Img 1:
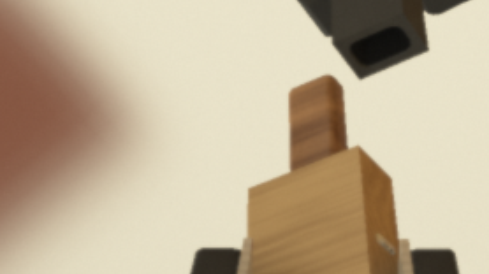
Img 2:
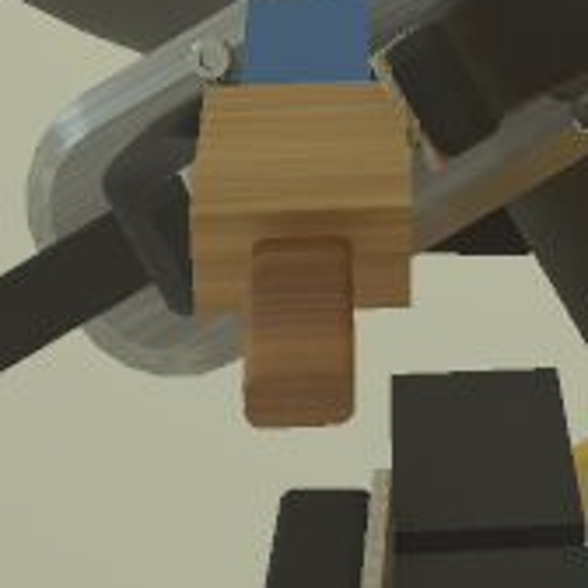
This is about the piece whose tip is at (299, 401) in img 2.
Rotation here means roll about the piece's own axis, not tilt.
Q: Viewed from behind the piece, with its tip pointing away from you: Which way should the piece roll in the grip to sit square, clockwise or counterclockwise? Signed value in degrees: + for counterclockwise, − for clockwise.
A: -31

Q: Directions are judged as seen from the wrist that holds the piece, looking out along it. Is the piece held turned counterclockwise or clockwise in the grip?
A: Counterclockwise

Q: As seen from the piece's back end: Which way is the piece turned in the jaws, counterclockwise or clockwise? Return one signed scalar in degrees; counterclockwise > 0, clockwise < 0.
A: +31

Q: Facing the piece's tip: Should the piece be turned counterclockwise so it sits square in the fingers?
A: Yes
